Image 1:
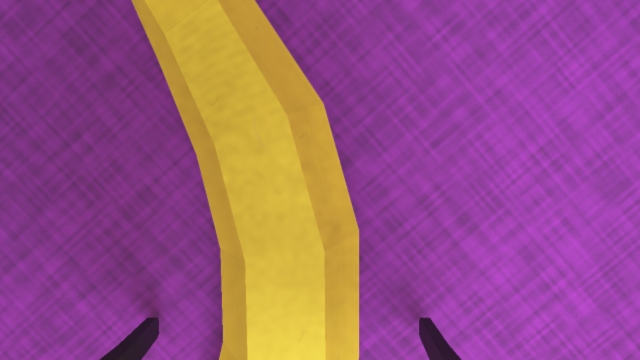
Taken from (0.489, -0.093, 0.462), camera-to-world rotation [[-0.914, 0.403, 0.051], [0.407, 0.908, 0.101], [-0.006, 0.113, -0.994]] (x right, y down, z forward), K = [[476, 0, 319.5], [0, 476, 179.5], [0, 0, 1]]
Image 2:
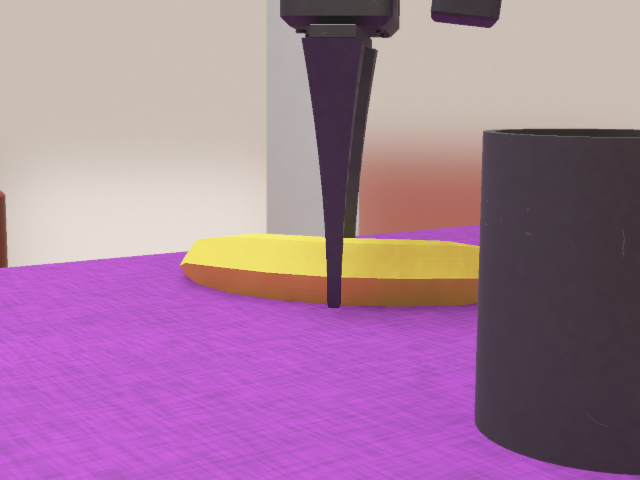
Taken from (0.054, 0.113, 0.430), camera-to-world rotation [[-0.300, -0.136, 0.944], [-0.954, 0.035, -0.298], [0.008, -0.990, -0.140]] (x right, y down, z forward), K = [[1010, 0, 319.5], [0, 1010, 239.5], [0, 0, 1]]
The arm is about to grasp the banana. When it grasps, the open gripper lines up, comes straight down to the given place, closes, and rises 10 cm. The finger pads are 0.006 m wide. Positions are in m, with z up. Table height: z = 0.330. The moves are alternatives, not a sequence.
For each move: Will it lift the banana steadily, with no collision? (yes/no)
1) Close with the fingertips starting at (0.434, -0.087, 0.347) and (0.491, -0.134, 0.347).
no
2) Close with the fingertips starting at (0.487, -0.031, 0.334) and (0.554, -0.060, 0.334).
yes
